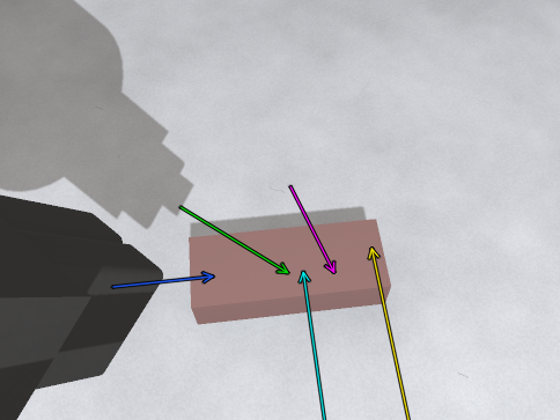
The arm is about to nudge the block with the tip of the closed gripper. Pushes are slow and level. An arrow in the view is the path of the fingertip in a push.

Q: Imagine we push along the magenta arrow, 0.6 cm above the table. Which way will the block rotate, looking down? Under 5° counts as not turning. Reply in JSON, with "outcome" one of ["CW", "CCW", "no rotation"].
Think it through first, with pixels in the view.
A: The push goes from [290, 186] to [333, 272].
In the view, it goes mostly down.
The center of mass is at [288, 271].
The push's line passes right of the center of mass.
Pushing down, right of the center of mass, turns it clockwise.
Answer: {"outcome": "CW"}
